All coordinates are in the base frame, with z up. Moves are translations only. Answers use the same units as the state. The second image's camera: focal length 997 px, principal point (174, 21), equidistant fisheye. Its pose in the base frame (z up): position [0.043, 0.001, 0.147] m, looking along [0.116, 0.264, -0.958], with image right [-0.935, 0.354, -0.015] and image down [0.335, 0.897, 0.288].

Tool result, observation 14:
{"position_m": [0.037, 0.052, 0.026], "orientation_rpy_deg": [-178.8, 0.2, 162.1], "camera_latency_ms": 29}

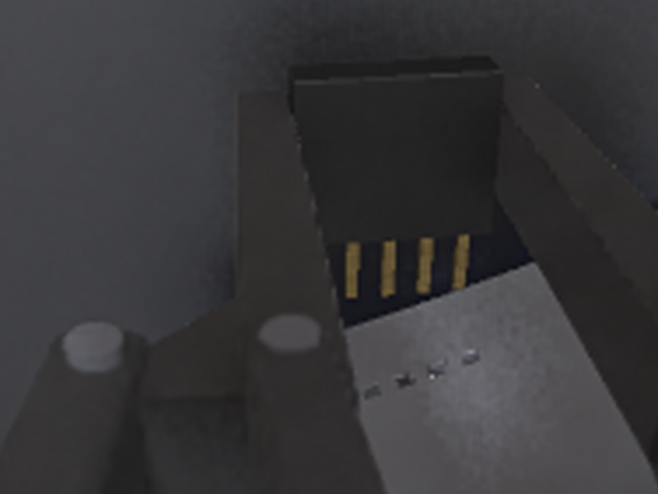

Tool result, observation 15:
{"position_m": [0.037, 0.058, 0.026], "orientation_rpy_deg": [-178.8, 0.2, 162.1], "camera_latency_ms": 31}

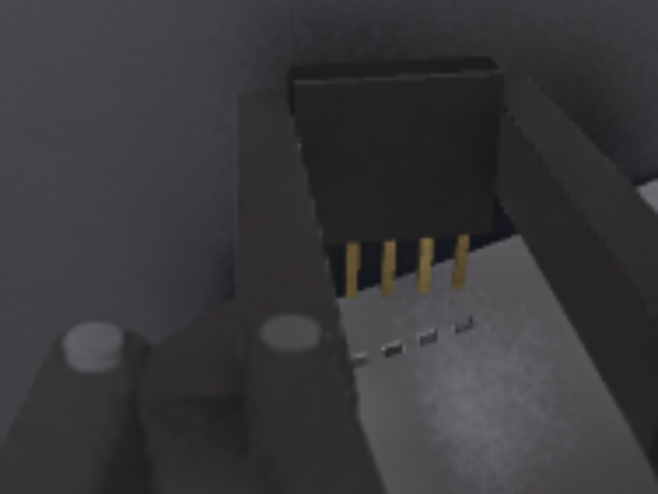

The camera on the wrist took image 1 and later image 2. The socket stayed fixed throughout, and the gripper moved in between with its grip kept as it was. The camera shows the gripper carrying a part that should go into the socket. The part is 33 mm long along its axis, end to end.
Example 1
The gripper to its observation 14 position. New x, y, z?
[0.037, 0.052, 0.026]
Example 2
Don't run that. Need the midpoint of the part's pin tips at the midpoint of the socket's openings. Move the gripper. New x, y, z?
[0.039, 0.065, 0.030]
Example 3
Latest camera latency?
31 ms
